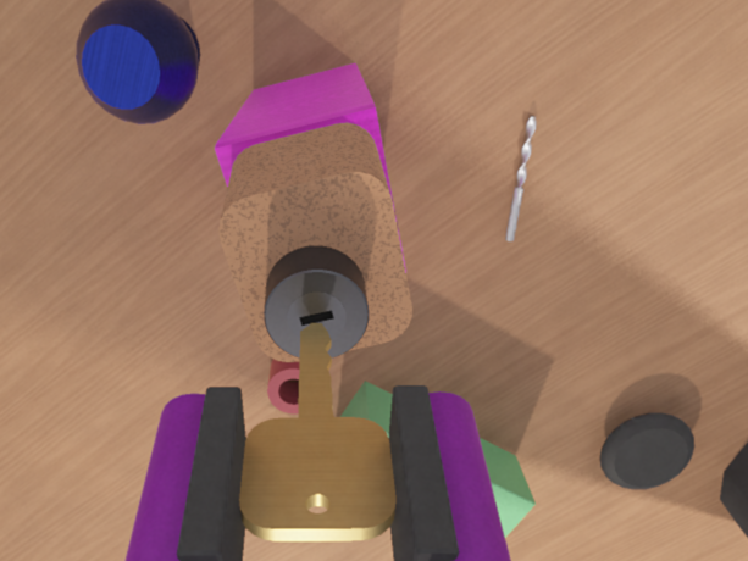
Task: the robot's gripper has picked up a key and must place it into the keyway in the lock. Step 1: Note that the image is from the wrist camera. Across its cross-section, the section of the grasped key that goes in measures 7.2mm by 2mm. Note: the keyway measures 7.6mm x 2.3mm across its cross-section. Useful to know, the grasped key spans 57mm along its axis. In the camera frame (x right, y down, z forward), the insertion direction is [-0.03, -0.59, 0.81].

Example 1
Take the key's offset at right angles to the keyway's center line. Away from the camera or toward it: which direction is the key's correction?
Toward the camera.
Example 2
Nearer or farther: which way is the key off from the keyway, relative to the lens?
Farther
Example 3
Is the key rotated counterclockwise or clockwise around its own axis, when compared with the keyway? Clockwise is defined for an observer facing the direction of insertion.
clockwise
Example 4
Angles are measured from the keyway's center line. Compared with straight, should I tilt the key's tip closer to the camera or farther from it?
Farther from the camera.
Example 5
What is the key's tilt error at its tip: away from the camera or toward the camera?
The tip is off by 4° toward the camera.
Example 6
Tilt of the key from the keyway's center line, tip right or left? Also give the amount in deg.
right, 1°
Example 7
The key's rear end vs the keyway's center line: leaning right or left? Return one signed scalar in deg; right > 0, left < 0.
-1
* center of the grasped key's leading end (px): (316, 326)
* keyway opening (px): (316, 317)
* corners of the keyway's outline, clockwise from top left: (299, 317), (331, 309), (334, 318), (301, 325)
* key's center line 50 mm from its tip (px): (317, 500)
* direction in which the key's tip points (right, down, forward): [-0.01, -0.65, 0.76]
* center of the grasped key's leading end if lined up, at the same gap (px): (316, 321)
